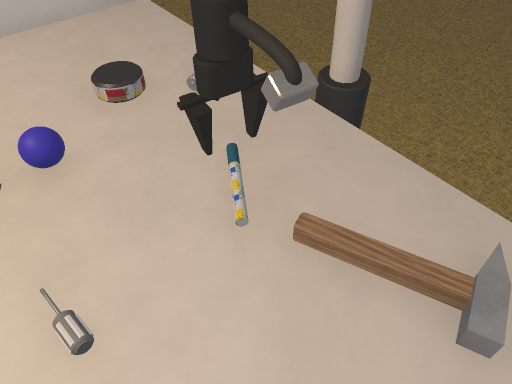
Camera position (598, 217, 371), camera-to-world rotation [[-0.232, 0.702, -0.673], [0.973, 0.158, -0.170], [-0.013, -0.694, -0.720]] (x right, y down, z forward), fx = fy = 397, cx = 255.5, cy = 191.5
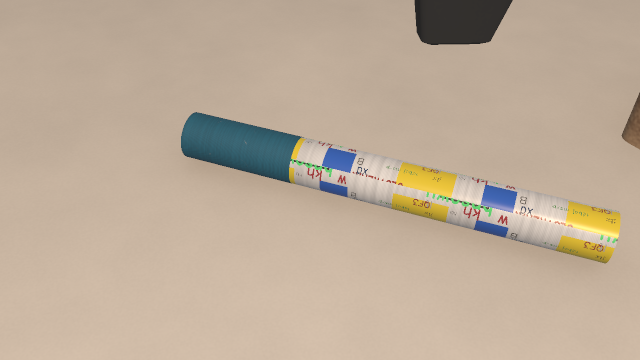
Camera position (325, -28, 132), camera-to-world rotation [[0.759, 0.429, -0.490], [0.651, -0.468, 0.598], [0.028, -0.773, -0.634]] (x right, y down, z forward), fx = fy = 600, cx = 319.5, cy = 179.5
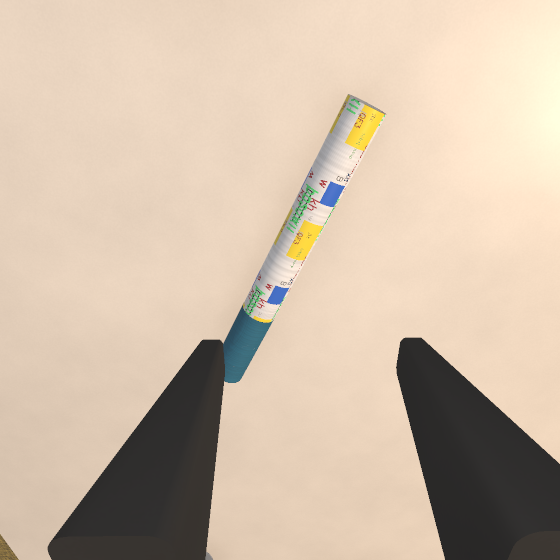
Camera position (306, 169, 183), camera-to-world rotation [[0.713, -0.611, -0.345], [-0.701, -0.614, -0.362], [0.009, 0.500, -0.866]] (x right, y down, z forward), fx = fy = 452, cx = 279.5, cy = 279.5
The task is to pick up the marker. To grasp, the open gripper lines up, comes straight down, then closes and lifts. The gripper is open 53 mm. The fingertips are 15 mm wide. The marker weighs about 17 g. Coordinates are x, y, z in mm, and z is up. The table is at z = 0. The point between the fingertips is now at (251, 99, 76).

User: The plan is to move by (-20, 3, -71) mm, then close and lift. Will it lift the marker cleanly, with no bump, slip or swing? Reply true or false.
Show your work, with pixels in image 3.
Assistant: Open fingertips: (204, 275) and (321, 274)
Their height above the table: 4 mm
Way in: clear.
The fingers overlap it by 12 mm from their tips.
Width at the pads: 23 mm
Once gripped, the pads press on it head-on.
Weight: about 17 g
Center of mass: (285, 259), 11 mm horizontally from the middle of where it's gripped
The pads can hold that.
Answer: true

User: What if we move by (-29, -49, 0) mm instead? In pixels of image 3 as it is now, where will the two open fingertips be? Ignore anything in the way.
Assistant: (271, 474) and (415, 472)

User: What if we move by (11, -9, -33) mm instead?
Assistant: (272, 295) and (416, 294)

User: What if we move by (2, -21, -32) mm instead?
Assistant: (278, 329) and (416, 327)

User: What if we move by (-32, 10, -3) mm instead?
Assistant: (136, 388) and (298, 387)

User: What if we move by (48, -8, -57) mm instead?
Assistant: (339, 203) and (478, 202)

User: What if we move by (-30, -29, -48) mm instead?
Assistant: (237, 359) and (357, 358)

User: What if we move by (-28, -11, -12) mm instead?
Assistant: (198, 394) and (346, 393)
